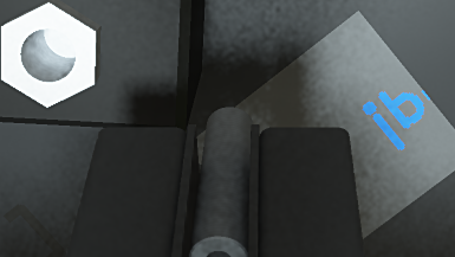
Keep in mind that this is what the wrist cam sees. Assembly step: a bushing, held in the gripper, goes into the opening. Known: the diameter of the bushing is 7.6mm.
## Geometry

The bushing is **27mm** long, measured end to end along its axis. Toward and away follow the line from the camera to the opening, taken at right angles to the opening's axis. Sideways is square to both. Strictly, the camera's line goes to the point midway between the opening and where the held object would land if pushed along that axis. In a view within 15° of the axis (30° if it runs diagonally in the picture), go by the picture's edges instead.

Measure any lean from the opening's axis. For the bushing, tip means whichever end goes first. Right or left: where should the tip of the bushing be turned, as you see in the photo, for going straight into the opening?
right
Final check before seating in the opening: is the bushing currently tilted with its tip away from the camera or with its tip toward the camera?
It is tilted with its tip 12.7° toward the camera.
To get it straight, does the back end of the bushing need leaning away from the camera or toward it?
Toward the camera
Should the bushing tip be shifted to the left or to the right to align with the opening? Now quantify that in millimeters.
left, 31.0 mm
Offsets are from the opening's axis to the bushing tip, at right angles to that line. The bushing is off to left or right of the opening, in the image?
Right
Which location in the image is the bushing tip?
(230, 127)
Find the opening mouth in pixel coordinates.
(48, 55)
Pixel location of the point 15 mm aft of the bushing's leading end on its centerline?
(224, 194)
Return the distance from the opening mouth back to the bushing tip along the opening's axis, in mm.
2.1 mm
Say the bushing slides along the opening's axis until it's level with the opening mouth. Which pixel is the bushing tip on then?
(230, 121)
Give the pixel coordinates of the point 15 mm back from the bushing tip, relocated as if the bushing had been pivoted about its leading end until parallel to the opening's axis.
(224, 171)
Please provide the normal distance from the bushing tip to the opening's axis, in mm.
31.1 mm
